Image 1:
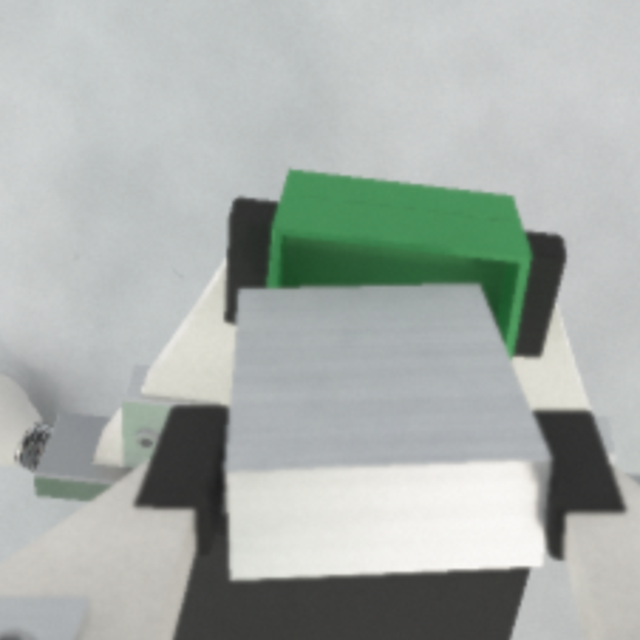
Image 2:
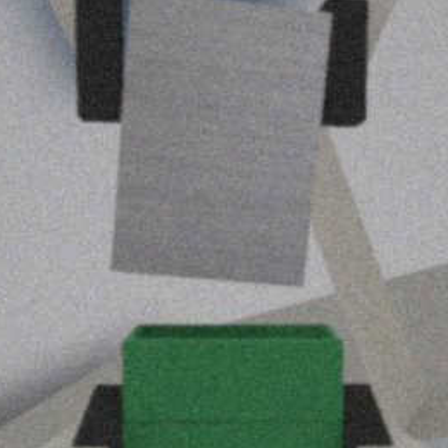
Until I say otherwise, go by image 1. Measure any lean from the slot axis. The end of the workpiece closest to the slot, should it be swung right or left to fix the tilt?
It should be swung right.
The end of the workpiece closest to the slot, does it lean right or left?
It leans left.
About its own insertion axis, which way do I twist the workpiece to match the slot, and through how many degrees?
Clockwise, through 6 degrees.
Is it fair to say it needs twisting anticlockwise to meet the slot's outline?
No
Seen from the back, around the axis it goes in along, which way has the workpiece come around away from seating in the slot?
Counterclockwise
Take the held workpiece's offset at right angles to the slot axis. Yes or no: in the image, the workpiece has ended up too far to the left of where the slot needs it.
Yes
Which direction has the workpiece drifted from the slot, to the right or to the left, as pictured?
It has drifted to the left.
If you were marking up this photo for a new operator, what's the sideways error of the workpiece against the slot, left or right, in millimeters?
Left, 5.0 mm
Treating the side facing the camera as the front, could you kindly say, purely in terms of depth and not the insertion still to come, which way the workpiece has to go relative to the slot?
Toward the front
